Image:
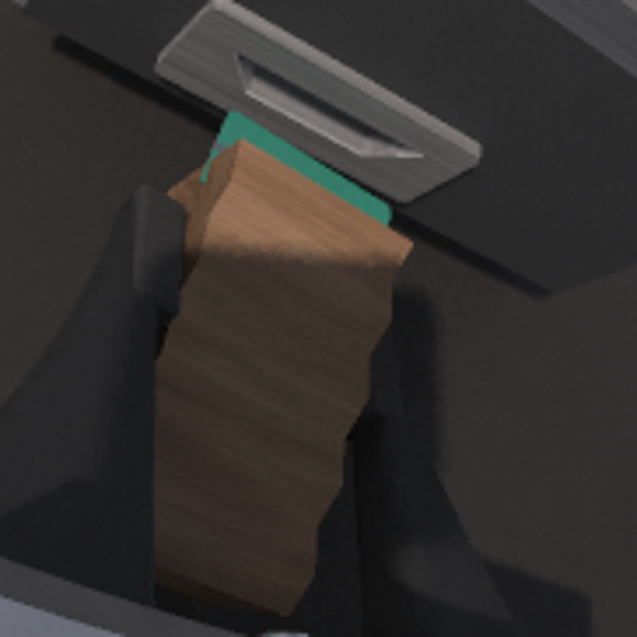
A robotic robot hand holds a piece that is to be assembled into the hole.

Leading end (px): [305, 164]
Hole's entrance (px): [317, 115]
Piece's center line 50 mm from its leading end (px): [176, 520]
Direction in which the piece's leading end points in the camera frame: [0.28, -0.81, 0.52]
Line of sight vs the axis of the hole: 56.4 deg
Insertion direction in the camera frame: [0.20, -0.83, 0.53]
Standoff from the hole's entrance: 8.1 mm
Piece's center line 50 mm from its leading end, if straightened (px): [211, 530]
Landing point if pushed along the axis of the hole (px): [318, 115]

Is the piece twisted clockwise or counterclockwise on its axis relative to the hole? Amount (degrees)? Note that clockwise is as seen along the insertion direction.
Clockwise, 0.5 deg

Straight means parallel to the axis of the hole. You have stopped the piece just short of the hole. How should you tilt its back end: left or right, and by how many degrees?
Right, 4.7°

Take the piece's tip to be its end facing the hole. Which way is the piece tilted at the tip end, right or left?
Right

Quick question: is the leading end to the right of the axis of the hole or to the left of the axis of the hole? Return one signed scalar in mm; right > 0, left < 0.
0.0
